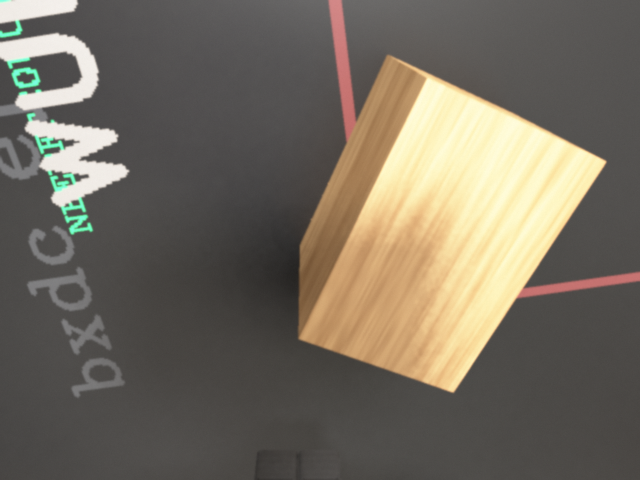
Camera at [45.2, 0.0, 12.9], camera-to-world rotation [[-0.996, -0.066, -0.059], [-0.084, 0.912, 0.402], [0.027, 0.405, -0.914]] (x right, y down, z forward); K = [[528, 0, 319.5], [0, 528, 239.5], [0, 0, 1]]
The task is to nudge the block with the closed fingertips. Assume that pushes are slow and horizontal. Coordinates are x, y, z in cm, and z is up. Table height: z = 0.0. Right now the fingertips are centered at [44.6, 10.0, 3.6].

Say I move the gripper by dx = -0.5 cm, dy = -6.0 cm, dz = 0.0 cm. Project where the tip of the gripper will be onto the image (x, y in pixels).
[344, 239]

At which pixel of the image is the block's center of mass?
[418, 212]

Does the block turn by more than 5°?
Yes

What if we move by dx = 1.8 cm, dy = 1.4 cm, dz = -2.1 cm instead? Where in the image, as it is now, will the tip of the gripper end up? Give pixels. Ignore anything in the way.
[230, 439]

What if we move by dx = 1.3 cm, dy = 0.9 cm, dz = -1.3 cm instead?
[247, 451]
